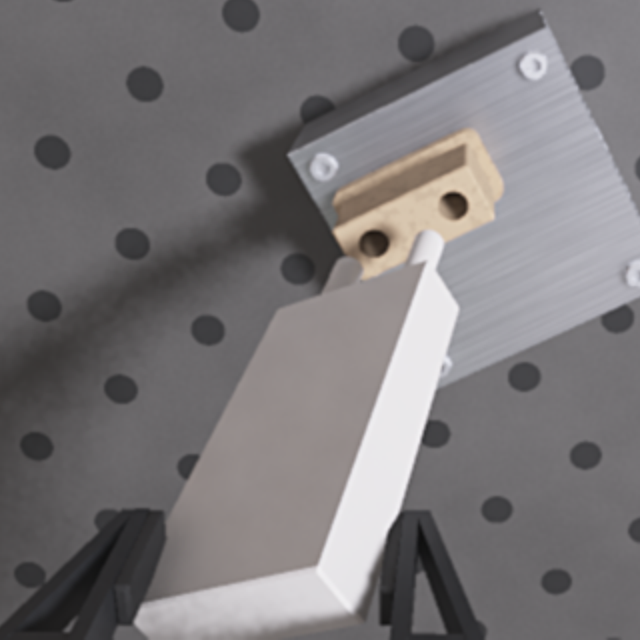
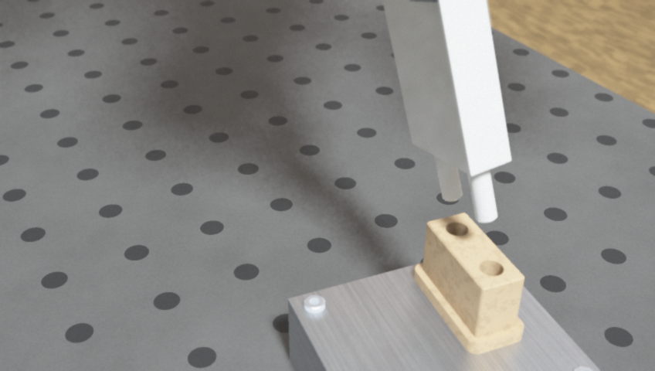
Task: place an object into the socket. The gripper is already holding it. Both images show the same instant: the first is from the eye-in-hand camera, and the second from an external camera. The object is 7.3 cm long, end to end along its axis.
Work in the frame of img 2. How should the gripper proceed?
Tilt the object's tail end 15.9 degrees to the right and 8.3 degrees toward the viewer, pivoting on its tip. Shift the object 2.4 mm to the right and 3.5 mm toward the viewer. Then guide it straight in.

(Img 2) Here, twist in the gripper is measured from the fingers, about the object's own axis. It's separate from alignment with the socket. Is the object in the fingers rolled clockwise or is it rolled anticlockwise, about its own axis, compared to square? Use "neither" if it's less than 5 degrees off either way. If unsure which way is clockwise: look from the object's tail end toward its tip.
Anticlockwise
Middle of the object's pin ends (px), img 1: (389, 253)
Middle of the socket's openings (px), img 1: (413, 224)
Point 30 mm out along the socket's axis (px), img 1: (402, 291)
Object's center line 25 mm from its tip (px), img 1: (350, 347)
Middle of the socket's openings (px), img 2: (473, 248)
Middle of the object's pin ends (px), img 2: (469, 208)
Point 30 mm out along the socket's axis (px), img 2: (487, 145)
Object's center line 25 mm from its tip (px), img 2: (451, 114)
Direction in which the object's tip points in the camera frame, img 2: [0.23, 0.90, 0.37]
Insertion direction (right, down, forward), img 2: [-0.01, 0.83, 0.56]
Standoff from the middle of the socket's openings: 9.4 mm
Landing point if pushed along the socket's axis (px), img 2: (465, 238)
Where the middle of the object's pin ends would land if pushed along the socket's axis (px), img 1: (393, 234)
